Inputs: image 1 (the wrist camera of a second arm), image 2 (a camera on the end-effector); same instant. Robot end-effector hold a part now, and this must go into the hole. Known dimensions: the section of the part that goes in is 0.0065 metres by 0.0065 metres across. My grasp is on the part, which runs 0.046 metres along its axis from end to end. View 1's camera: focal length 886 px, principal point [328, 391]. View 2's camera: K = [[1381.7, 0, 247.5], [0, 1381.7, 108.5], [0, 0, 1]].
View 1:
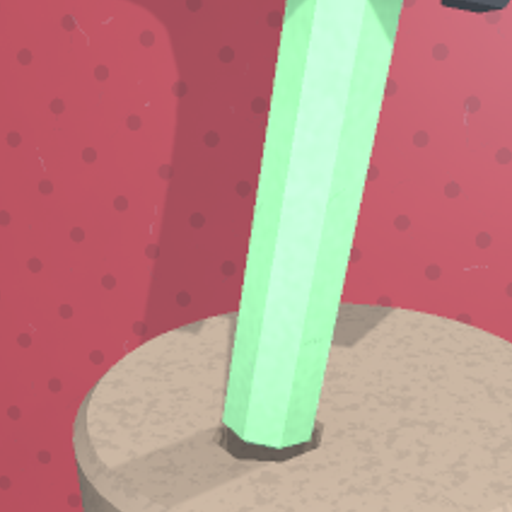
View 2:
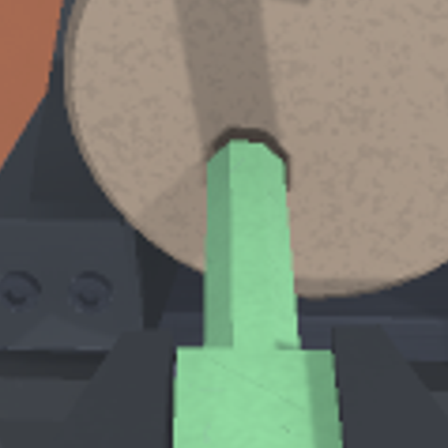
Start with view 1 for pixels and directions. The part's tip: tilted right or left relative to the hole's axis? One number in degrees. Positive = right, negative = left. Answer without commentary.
-10

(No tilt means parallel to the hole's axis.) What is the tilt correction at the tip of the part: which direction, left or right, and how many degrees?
Right, 10°

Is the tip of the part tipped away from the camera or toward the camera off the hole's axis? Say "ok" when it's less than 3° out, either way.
ok
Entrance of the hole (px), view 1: [269, 432]
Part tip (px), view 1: [268, 426]
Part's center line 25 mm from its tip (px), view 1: [331, 82]
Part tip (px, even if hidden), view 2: [244, 173]
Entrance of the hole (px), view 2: [246, 168]
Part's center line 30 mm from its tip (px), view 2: [252, 387]
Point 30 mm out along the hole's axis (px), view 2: [174, 377]
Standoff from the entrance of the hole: 0.6 mm
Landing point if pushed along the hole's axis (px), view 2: [246, 169]
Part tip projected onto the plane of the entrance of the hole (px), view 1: [268, 433]
